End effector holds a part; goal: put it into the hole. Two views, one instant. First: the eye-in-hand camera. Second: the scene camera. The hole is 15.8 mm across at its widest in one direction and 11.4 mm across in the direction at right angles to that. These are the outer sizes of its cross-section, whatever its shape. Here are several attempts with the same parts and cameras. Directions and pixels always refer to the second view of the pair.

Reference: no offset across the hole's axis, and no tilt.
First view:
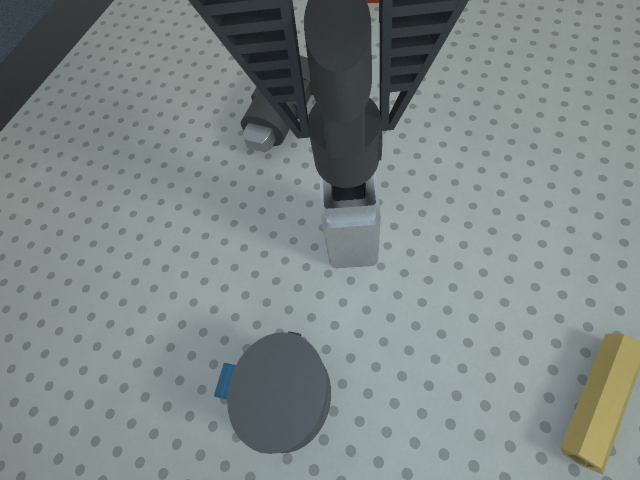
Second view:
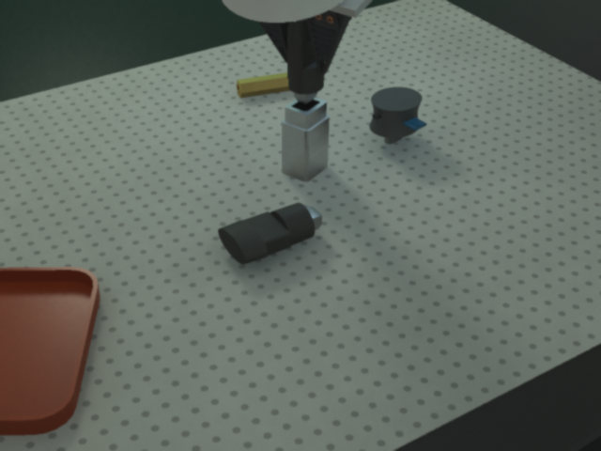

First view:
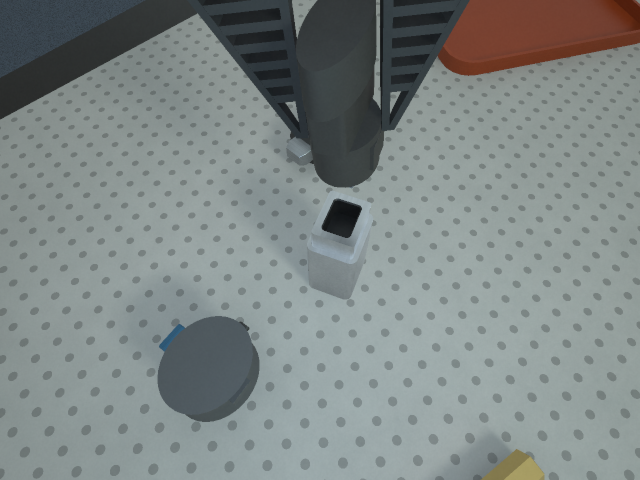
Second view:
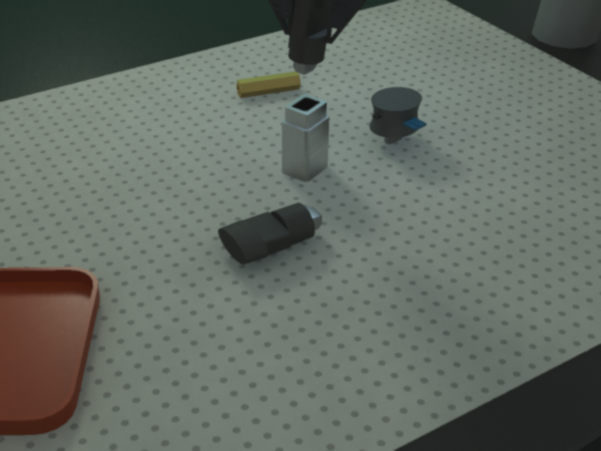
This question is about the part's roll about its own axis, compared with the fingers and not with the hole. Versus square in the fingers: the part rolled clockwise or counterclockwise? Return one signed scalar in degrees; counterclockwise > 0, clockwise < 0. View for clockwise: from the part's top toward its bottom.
-22

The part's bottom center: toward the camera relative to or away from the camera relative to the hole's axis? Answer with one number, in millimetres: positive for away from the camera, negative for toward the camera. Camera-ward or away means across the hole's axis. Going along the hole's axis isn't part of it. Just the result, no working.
-2.0
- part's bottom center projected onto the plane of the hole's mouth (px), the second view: [303, 105]
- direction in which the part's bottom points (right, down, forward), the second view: [-0.13, 0.82, 0.56]

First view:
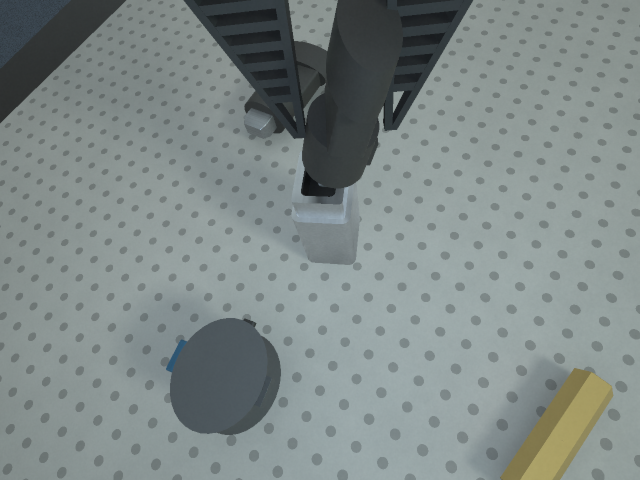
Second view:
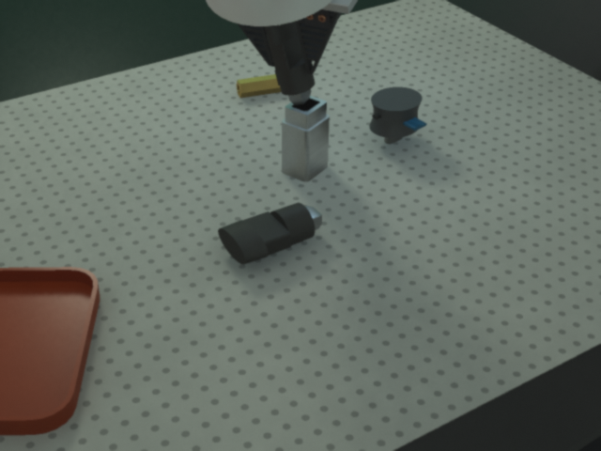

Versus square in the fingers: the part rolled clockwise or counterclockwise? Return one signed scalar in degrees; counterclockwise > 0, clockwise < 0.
0

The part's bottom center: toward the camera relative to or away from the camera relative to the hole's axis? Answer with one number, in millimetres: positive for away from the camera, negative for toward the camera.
+2.1
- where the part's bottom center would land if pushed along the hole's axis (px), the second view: [301, 102]
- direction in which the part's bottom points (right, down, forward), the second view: [0.23, 0.85, 0.48]

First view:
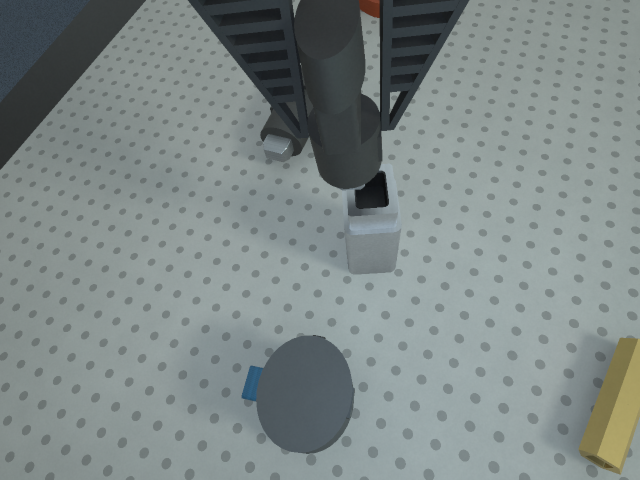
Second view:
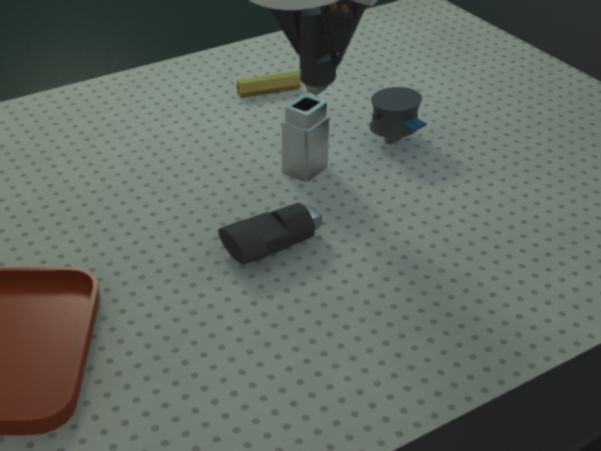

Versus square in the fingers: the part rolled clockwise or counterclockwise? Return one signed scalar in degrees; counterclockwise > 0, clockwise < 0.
-4

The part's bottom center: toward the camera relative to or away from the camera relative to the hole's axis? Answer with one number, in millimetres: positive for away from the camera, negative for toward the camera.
-1.8
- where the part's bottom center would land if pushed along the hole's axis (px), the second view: [316, 105]
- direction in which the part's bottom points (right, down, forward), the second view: [-0.03, 0.76, 0.65]

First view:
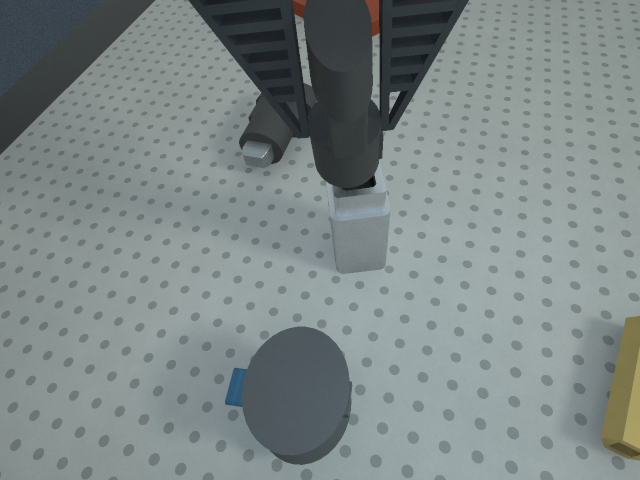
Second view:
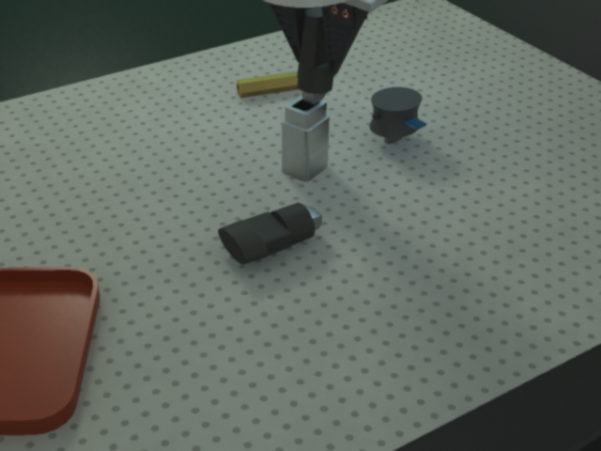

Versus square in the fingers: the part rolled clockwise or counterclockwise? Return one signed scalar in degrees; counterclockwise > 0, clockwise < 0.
+3

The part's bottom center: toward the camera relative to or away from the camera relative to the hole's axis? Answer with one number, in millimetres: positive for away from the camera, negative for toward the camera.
+0.5
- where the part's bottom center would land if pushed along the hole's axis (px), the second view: [312, 103]
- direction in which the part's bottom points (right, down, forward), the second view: [-0.11, 0.86, 0.50]

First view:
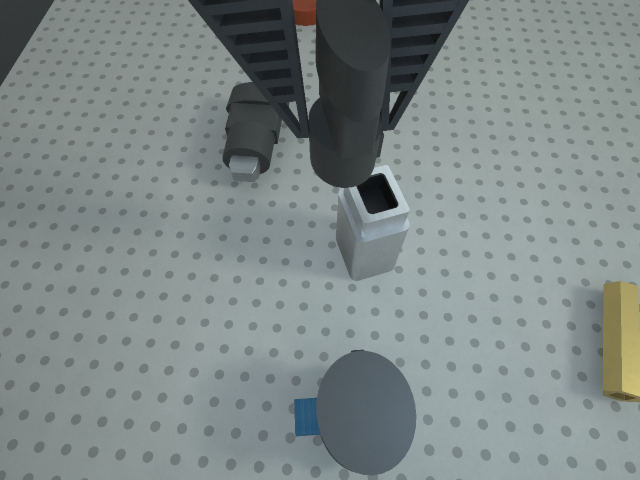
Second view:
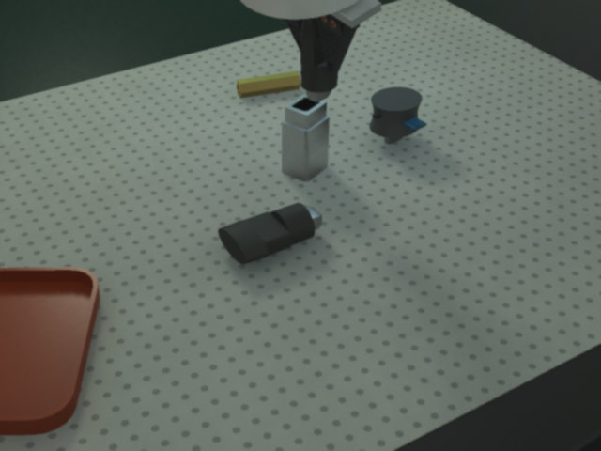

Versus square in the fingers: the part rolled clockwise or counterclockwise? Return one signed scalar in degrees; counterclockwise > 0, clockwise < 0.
+10

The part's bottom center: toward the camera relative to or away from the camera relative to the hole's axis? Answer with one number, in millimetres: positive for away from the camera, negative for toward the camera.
-11.2
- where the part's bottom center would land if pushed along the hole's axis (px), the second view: [318, 112]
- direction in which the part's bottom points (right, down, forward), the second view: [-0.03, 0.82, 0.57]
